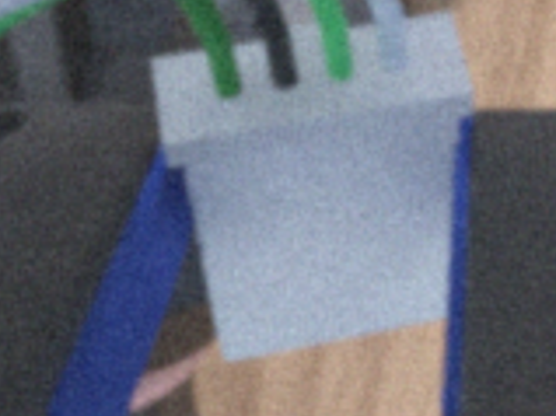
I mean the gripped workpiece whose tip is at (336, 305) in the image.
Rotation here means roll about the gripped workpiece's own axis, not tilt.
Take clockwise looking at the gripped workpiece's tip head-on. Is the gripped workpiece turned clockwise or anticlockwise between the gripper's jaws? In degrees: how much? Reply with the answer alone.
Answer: Clockwise, 13 degrees
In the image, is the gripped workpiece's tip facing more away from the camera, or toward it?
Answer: Away
